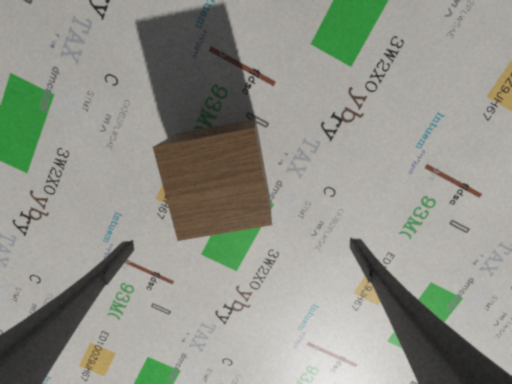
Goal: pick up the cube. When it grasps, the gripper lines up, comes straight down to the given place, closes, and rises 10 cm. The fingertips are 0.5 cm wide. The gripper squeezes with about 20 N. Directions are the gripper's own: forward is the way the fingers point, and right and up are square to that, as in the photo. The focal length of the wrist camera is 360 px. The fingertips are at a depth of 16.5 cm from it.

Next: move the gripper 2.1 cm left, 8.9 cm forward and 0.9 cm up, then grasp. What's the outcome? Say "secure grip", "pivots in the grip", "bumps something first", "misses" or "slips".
secure grip

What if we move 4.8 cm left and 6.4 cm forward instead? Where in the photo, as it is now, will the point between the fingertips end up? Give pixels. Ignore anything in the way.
(170, 202)

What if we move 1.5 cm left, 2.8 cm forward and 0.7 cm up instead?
(215, 209)

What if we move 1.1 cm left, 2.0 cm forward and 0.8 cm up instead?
(221, 213)

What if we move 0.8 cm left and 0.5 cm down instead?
(223, 253)
